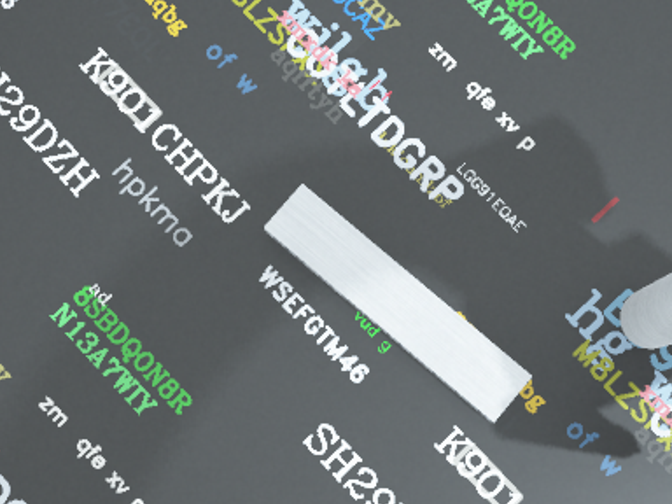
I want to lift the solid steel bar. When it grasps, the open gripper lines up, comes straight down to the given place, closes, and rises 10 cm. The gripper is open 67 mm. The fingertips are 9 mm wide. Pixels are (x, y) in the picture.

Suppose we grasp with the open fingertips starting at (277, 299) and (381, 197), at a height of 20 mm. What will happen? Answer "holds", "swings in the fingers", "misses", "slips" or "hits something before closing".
misses
